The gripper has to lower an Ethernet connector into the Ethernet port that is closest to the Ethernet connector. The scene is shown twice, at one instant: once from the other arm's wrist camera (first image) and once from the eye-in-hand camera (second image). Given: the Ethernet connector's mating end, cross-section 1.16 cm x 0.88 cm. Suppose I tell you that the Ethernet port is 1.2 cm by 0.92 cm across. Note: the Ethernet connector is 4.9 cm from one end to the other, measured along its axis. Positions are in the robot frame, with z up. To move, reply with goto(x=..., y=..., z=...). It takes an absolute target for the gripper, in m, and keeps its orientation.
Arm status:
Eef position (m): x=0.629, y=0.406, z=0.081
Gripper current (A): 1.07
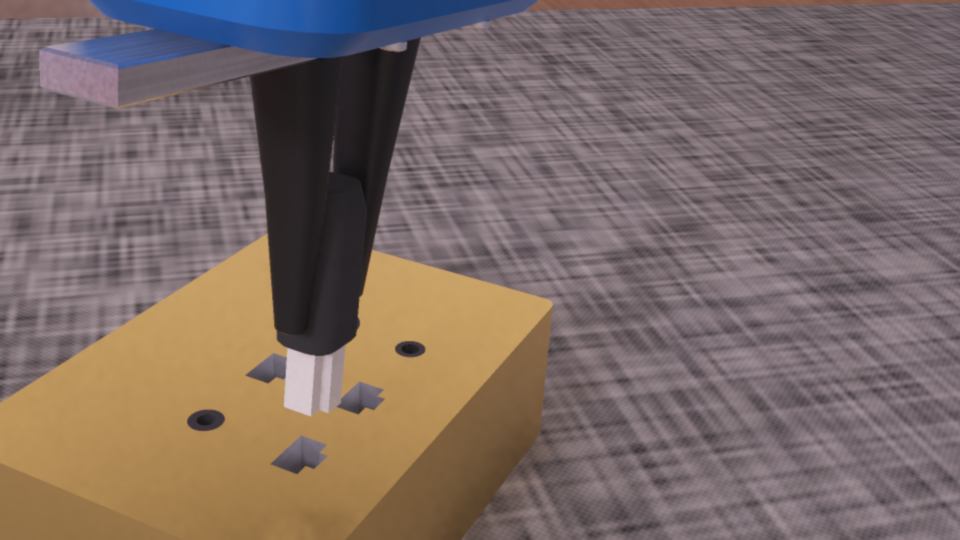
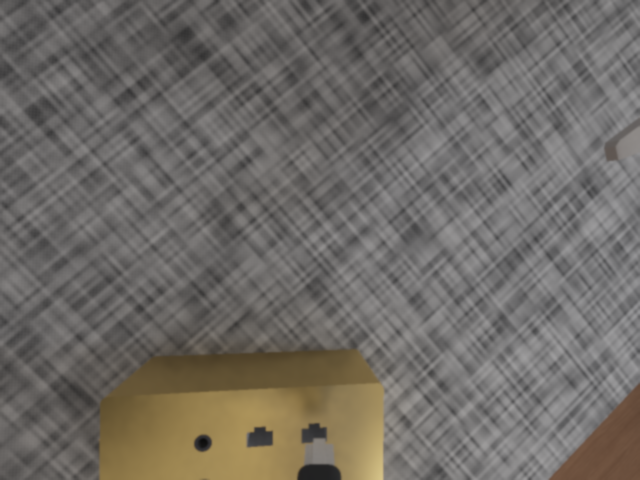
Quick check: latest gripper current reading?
1.07 A
